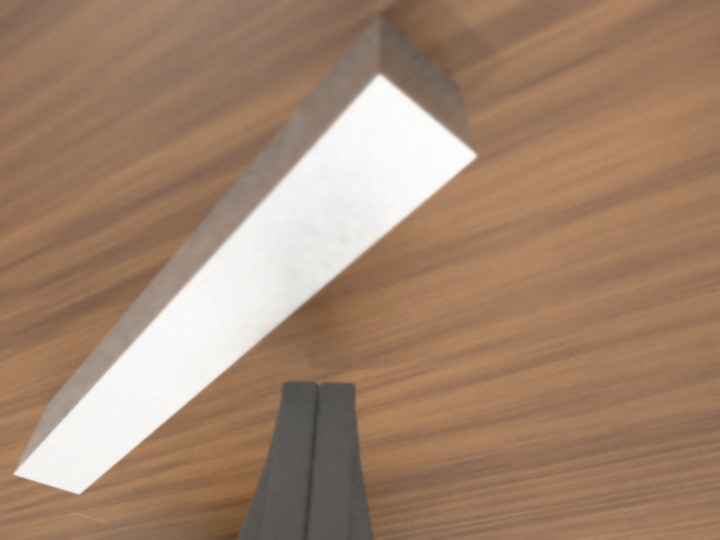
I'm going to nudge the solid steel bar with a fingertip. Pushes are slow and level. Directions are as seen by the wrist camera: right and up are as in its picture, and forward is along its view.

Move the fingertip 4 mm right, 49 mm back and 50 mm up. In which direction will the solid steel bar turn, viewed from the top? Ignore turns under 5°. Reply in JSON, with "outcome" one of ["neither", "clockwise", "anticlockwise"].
{"outcome": "anticlockwise"}

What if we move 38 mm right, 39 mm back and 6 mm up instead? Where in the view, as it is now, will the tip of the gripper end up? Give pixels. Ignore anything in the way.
(518, 419)

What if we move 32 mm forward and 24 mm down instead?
(328, 456)
